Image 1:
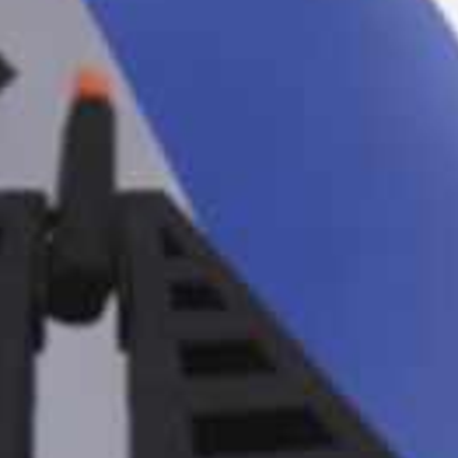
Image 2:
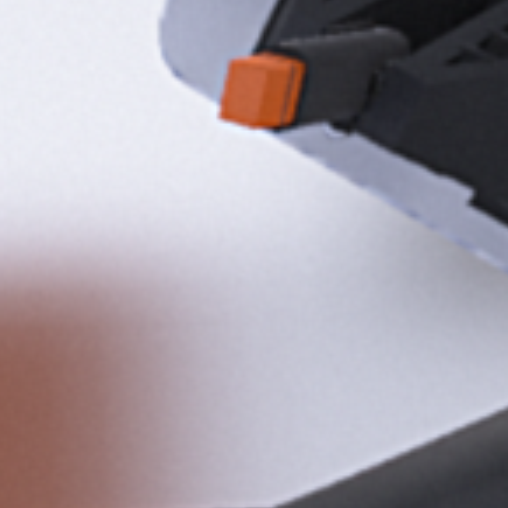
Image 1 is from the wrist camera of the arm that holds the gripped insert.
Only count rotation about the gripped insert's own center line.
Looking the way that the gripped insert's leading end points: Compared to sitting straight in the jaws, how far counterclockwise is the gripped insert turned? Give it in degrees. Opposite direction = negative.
-14

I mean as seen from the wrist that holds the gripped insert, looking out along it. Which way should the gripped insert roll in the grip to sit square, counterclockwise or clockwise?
counterclockwise
